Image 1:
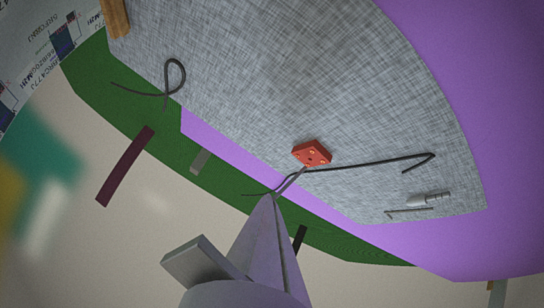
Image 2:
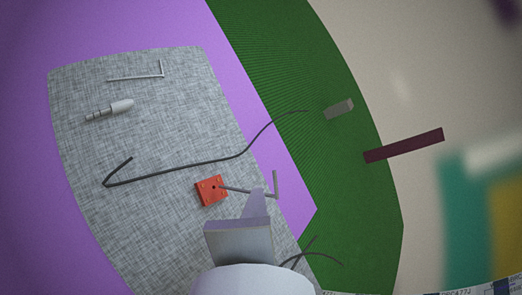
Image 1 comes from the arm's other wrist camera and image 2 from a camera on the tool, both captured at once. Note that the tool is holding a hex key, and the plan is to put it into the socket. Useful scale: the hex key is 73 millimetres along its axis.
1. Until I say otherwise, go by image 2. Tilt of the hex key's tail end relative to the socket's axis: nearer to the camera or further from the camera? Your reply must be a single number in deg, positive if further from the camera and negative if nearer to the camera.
12

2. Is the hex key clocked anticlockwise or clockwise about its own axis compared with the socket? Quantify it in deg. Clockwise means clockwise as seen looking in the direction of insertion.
Can't tell exactly from this view: somewhere between 48 degrees clockwise and 23 degrees anticlockwise. A closer look or another angle would help.

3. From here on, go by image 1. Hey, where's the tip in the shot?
(305, 167)

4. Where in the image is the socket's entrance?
(310, 159)

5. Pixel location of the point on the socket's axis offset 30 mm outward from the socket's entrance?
(300, 184)

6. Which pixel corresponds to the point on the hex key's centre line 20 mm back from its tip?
(293, 179)

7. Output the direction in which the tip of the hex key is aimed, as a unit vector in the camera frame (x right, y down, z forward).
[0.68, -0.58, 0.45]

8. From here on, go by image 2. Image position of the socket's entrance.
(213, 187)

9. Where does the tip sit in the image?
(219, 186)

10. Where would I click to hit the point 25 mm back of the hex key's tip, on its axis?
(236, 189)

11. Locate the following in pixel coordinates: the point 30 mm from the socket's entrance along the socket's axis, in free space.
(228, 184)

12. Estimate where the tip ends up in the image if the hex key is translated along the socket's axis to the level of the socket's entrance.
(215, 187)

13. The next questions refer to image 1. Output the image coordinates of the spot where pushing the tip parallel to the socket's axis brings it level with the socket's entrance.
(308, 159)

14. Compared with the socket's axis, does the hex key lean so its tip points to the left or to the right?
Right

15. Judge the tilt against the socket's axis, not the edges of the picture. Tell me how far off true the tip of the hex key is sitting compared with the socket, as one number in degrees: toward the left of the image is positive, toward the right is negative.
-20°

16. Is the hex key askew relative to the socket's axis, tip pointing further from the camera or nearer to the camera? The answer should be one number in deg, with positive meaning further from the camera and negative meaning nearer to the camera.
4
